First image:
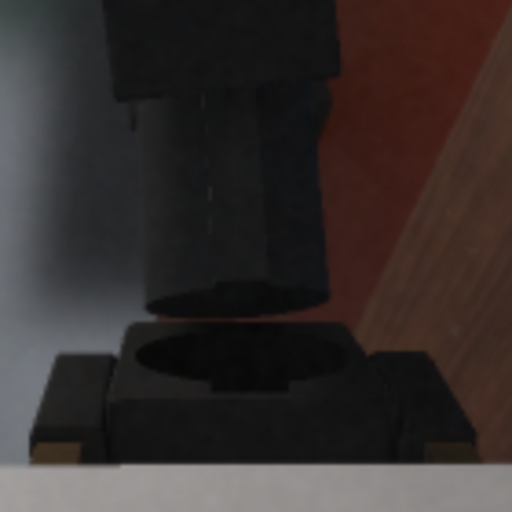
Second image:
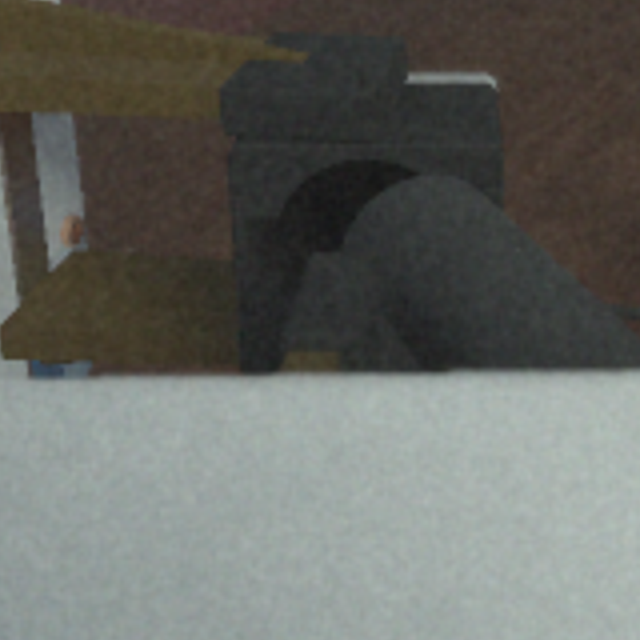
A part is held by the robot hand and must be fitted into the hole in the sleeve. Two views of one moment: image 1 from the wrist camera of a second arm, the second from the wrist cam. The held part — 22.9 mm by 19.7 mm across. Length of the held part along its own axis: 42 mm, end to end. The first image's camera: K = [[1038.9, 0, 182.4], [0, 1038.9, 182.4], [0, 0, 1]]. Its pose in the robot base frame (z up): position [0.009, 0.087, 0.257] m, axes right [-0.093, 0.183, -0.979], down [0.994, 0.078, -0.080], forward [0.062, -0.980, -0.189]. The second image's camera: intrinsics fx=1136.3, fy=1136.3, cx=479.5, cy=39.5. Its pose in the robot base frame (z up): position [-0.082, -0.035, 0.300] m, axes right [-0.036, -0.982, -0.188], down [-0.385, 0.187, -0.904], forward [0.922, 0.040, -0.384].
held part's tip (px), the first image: (237, 304)
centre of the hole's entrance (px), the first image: (243, 354)
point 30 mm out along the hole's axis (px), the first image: (243, 52)
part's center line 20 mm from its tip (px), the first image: (225, 126)
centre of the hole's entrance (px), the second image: (368, 245)
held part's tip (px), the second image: (423, 257)
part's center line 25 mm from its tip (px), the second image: (512, 364)
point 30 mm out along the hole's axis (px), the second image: (342, 398)
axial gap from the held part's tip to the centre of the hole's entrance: 3.7 mm
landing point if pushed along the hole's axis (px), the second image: (424, 242)
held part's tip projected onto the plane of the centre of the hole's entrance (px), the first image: (237, 339)
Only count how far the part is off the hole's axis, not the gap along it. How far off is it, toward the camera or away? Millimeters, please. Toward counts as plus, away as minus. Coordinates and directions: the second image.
+1.1 mm
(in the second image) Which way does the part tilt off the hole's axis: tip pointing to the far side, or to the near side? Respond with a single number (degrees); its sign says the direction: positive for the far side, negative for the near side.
5.7
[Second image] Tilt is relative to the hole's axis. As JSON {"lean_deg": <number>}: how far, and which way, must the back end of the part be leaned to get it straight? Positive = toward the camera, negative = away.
{"lean_deg": -5.7}
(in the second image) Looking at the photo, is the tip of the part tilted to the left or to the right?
To the left.
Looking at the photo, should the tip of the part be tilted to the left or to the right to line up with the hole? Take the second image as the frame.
To the right.
